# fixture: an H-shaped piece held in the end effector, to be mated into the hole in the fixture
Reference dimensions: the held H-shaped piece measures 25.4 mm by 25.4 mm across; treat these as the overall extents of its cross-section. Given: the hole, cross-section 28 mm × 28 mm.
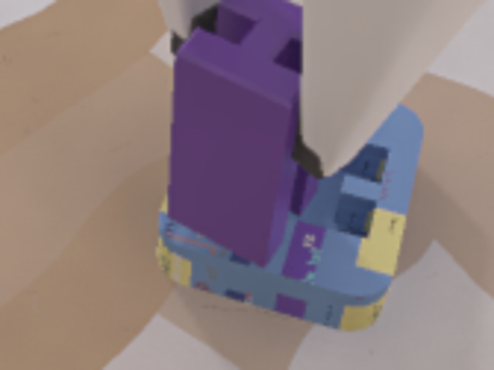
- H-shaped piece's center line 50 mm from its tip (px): x=261, y=58
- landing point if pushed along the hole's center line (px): x=241, y=213
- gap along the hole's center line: 3 mm
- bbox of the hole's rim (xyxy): [253, 120, 387, 238]
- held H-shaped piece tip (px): x=242, y=206
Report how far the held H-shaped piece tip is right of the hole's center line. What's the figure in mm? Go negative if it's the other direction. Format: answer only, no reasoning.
-17
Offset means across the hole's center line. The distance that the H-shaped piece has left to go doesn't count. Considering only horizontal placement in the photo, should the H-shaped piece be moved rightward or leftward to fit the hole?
It should be moved rightward.
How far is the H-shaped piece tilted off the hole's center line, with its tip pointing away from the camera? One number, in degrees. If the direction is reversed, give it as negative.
0
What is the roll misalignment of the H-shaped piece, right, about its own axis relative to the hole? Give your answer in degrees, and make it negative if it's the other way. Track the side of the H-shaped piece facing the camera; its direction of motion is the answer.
-15
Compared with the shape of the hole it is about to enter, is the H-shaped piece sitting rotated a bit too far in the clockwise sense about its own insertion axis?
Yes
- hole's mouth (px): x=321, y=177
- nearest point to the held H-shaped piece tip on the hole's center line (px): x=323, y=170
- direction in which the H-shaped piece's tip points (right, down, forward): [-0.01, 0.67, 0.74]
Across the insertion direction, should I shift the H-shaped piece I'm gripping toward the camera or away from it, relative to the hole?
I should shift it away from the camera.
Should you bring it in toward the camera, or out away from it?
Out away from it
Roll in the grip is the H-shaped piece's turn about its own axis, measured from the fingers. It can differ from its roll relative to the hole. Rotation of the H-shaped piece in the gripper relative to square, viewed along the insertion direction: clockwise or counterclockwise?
Counterclockwise
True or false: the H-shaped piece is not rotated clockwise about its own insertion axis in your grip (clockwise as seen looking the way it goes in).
True
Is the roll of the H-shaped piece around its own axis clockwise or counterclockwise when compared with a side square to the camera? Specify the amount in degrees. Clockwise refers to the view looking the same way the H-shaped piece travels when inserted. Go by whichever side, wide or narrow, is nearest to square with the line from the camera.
clockwise, 23°
